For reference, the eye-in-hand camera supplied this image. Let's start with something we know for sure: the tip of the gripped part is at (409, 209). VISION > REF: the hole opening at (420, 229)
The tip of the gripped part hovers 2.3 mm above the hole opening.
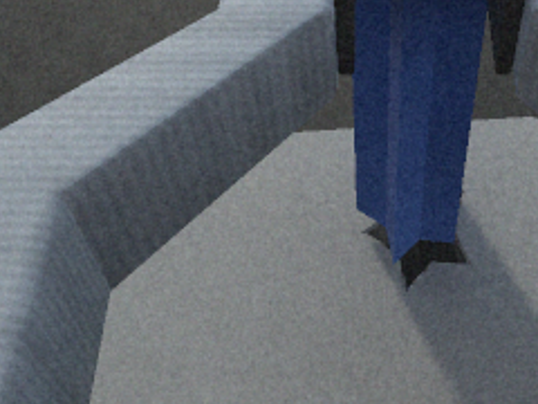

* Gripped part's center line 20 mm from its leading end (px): (413, 137)
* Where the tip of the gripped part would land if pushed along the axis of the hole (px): (410, 216)

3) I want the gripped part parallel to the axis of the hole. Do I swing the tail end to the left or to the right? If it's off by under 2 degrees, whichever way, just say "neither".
Left

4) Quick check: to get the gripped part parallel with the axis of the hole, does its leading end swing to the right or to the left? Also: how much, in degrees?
7 degrees right

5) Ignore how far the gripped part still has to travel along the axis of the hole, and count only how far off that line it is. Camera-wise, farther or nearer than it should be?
Farther

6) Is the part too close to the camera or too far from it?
Too far

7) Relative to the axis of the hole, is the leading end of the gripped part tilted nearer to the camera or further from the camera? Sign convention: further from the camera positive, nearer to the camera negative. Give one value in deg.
2
